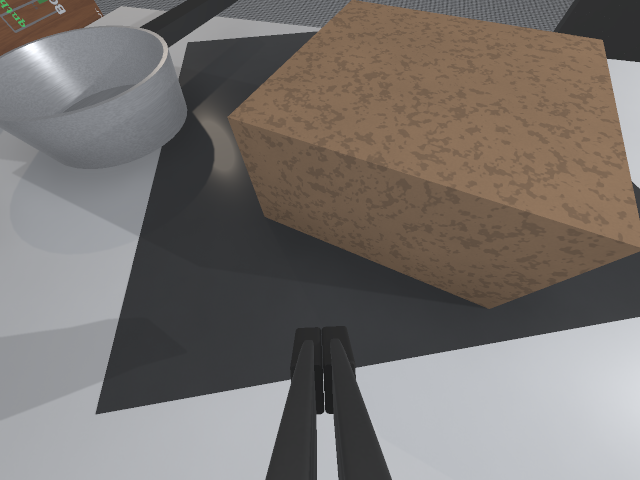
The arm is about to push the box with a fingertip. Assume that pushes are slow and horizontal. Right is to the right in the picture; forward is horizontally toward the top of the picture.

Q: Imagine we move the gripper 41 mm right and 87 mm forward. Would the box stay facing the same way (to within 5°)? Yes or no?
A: Yes

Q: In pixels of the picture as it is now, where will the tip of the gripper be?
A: (395, 176)

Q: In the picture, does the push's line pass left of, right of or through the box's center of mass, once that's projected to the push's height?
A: Through it

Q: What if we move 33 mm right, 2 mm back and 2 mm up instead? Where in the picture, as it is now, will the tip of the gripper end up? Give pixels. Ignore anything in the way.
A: (410, 353)

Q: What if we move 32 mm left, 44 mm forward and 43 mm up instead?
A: (218, 181)

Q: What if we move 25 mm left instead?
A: (257, 348)

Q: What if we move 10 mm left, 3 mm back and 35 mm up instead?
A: (280, 350)

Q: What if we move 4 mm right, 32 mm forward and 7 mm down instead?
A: (330, 275)

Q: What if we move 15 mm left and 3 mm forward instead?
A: (282, 338)
